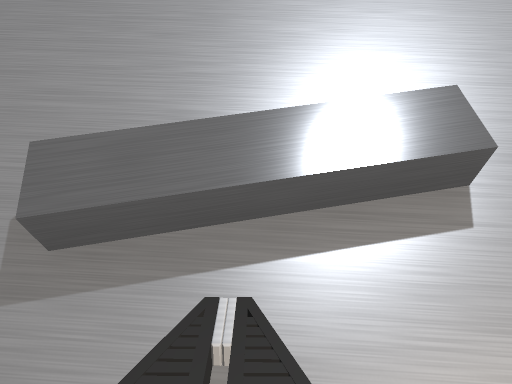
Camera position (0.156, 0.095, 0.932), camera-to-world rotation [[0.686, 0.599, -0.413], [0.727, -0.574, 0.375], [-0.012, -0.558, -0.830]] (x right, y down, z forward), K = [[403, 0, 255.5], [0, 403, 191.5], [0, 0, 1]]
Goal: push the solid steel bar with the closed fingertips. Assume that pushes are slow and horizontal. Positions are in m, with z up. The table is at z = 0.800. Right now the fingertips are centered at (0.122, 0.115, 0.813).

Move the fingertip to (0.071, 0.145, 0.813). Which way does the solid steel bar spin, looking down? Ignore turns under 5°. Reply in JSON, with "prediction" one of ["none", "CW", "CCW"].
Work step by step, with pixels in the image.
The push goes from (228, 306) to (199, 157).
In the image, it goes mostly up.
The center of mass is at (260, 164).
The push's line passes left of the center of mass.
Pushing up, left of the center of mass, turns it clockwise.
Answer: {"prediction": "CW"}

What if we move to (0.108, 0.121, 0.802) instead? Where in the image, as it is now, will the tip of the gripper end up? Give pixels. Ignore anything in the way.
(217, 277)

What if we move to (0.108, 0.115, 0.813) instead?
(200, 275)

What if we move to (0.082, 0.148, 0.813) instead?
(225, 170)

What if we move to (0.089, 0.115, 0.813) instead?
(163, 236)

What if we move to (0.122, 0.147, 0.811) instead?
(301, 243)

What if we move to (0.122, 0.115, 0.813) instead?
(229, 307)
